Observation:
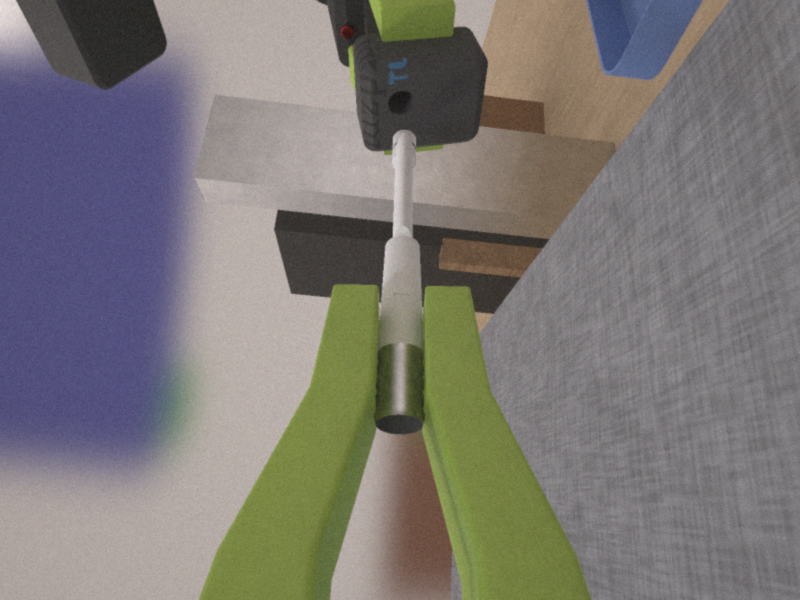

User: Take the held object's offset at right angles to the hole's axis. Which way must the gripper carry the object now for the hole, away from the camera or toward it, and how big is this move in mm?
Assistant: Toward the camera, 5.9 mm.
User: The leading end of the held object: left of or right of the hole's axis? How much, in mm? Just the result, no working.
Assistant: Left, 2.0 mm
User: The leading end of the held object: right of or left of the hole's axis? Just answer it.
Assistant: Left
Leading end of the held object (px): (404, 139)
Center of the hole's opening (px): (401, 102)
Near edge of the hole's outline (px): (397, 91)
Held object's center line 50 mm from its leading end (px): (401, 290)
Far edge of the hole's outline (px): (404, 113)
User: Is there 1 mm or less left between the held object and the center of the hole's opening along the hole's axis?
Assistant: No
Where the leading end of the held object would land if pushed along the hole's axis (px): (399, 123)
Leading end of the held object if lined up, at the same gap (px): (406, 118)
